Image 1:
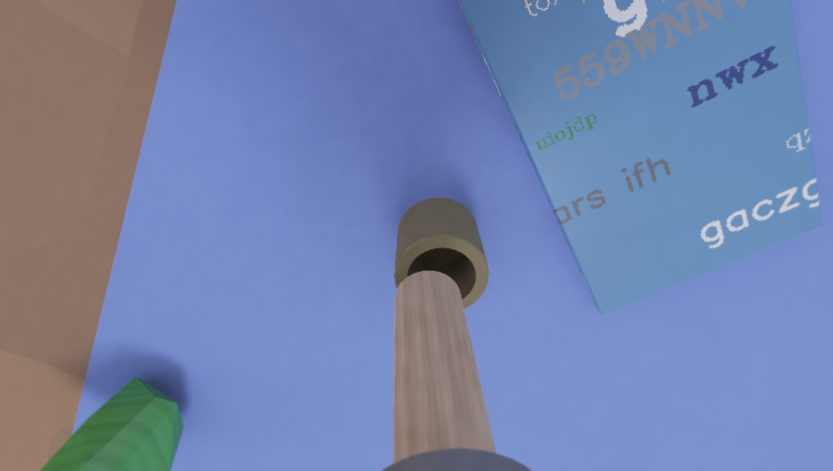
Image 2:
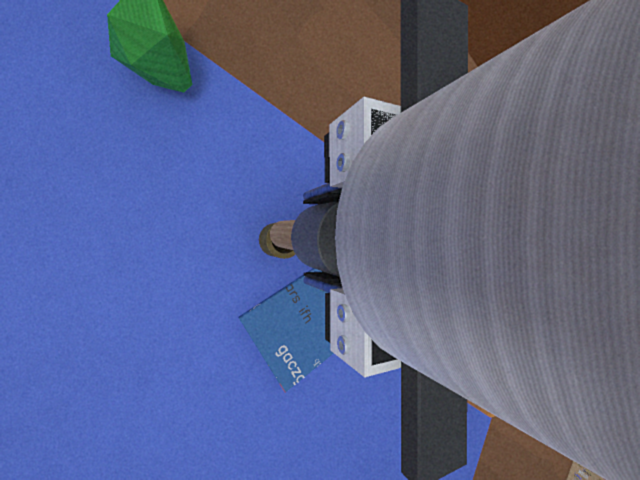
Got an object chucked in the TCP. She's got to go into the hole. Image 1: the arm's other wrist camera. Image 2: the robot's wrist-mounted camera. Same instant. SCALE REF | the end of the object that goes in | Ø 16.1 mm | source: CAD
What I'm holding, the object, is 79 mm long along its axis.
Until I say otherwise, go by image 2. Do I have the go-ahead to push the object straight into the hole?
No. Tilt the object's rear end 2.2° toward the top of the picture, pivoting on its tip. Move the object 3.6 mm toward the bottom of the picture and 2.9 mm away from the viewer. Then push it straight in.
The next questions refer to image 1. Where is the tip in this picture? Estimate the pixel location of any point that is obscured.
(427,295)
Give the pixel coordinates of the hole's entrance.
(441,277)
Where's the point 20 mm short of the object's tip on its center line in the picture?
(433,350)
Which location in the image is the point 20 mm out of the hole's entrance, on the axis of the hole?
(446,330)
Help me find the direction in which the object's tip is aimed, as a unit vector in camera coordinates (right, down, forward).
[-0.04, -0.44, 0.90]
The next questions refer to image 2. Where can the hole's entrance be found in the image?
(285,239)
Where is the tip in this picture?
(282,234)
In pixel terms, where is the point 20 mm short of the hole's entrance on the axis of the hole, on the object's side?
(295,240)
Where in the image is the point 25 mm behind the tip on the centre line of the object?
(296,235)
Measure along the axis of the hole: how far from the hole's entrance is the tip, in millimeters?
3.5 mm
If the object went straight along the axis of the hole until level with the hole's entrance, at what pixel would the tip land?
(280,234)
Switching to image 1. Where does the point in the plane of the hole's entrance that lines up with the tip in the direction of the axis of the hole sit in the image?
(427,287)
